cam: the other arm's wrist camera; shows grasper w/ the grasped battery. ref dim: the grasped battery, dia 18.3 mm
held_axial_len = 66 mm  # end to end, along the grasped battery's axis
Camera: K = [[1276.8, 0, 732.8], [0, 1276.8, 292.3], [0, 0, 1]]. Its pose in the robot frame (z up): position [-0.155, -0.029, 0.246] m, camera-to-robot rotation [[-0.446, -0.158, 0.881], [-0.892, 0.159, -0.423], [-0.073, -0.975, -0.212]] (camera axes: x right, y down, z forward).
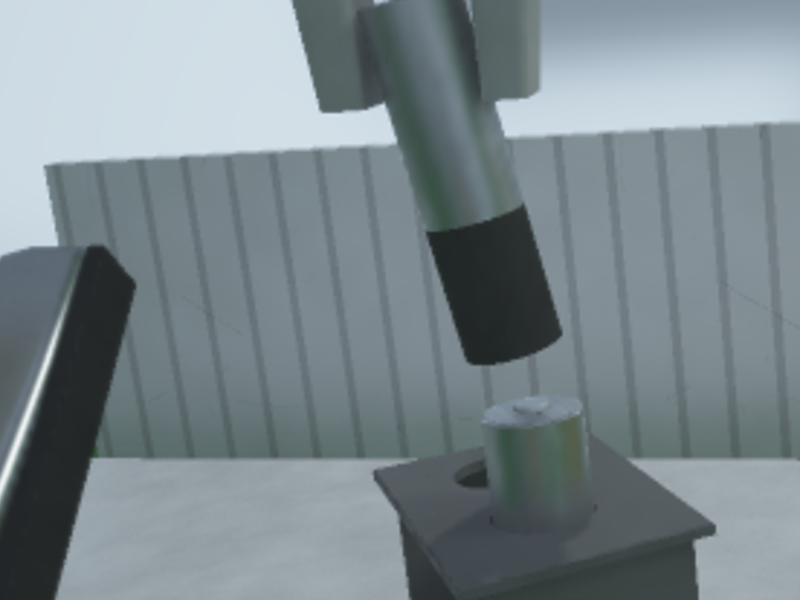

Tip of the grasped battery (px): (514, 347)
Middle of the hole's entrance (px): (501, 471)
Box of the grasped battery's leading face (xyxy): [466, 329, 562, 367]
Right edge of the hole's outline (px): (548, 464)
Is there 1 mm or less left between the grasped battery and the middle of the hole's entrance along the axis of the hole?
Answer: No
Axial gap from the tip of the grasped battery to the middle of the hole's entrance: 29 mm
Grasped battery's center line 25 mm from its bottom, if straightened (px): (499, 213)
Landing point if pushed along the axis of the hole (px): (531, 494)
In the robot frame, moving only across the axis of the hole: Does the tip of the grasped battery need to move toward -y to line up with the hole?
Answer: No
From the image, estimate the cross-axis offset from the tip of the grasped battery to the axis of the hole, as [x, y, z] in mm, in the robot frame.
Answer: [16.5, 1.1, 0.0]
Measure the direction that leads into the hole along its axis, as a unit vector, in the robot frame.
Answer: [0.00, 0.00, -1.00]
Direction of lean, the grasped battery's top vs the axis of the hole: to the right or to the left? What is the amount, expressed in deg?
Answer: Left, 10 deg
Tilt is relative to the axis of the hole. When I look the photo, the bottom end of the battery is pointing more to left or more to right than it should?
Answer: right
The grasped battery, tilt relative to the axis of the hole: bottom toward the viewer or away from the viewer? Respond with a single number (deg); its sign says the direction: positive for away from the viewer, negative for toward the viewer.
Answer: 2
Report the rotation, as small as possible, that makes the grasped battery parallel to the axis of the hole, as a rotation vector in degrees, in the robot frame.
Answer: [10, -1, 0]
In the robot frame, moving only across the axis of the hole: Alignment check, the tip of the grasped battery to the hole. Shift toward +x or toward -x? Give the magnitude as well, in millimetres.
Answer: +x, 17 mm
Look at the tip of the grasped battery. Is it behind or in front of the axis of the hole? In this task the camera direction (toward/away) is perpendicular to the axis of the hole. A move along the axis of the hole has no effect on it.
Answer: In front
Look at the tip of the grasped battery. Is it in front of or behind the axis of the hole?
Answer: In front
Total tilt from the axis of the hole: 10 deg
